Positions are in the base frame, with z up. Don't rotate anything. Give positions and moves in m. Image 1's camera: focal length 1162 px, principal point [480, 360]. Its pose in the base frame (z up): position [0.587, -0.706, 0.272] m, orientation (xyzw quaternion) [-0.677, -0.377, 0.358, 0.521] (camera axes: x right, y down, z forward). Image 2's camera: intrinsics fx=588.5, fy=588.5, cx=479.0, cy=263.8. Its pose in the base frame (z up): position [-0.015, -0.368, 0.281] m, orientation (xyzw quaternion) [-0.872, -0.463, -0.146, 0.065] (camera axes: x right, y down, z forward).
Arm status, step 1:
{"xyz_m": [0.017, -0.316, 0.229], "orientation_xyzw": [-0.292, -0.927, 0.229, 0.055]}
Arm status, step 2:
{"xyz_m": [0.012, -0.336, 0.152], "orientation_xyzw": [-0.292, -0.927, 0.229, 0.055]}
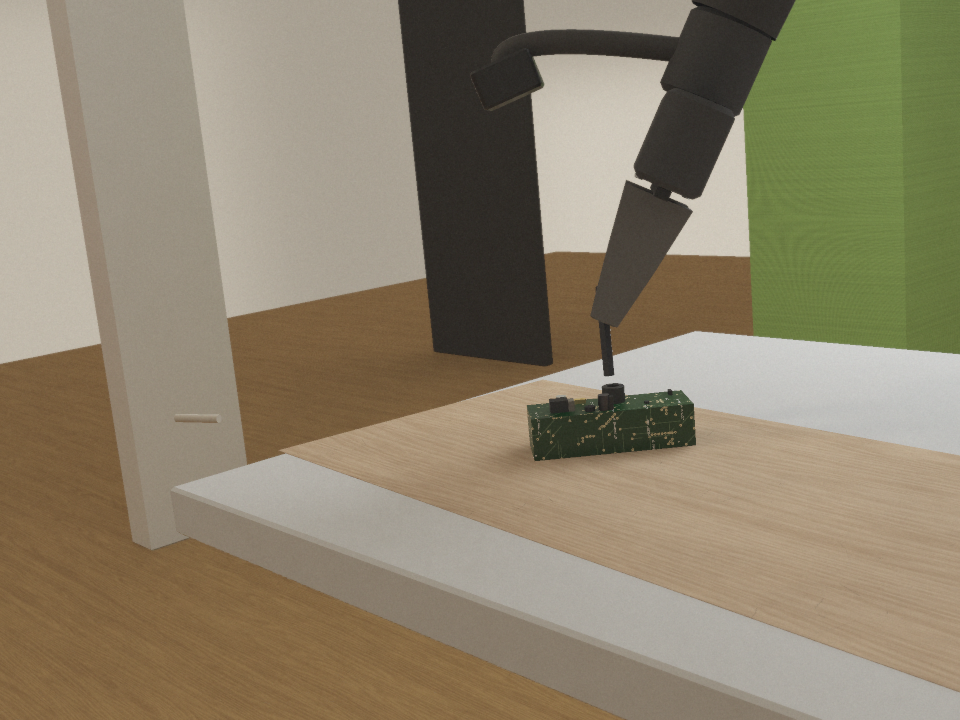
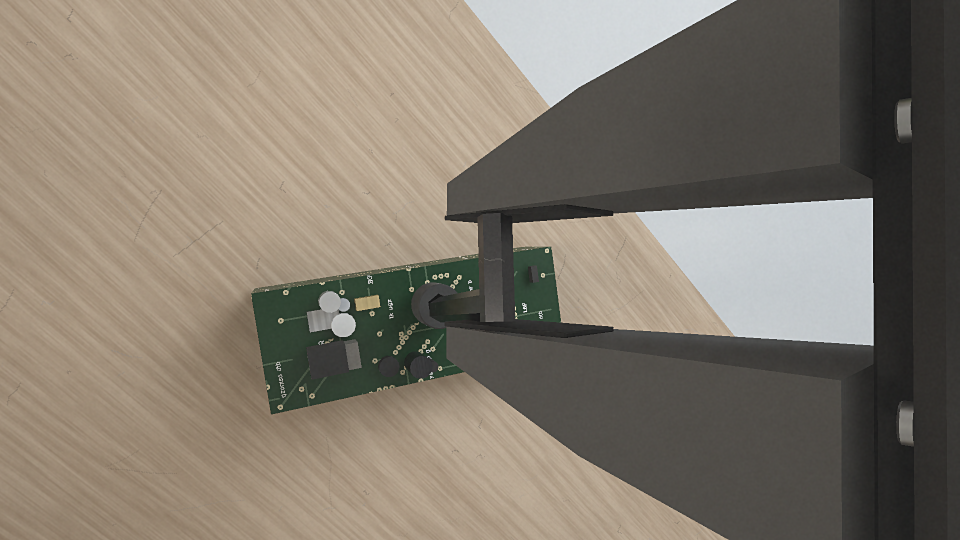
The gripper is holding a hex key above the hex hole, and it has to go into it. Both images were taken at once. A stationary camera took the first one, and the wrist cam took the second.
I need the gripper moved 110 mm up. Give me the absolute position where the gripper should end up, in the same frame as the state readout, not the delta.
[0.012, -0.336, 0.262]
